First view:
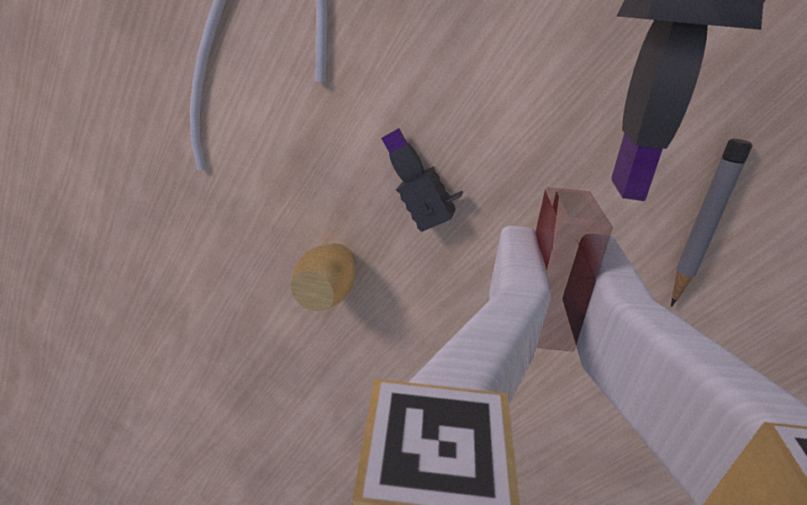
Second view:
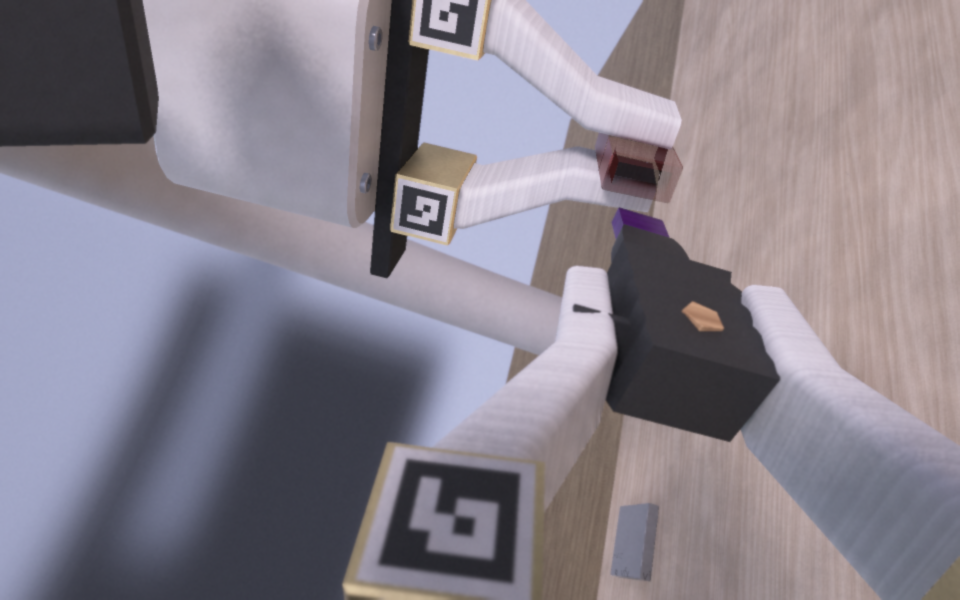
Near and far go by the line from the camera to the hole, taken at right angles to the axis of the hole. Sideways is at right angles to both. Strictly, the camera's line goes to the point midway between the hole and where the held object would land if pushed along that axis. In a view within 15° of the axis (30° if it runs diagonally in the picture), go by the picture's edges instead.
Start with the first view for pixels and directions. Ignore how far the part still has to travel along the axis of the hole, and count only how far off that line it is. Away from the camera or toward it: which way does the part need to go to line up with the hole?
toward

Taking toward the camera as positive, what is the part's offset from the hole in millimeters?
-4.3 mm

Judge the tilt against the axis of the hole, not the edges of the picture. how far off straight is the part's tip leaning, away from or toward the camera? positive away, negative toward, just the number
-3°

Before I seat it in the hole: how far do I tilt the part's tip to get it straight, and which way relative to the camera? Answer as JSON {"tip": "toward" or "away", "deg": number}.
{"tip": "away", "deg": 3}

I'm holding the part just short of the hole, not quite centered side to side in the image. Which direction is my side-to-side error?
Rightward.

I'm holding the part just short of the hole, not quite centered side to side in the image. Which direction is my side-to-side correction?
Leftward.

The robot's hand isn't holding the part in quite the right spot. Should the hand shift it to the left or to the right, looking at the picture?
It should shift it to the left.
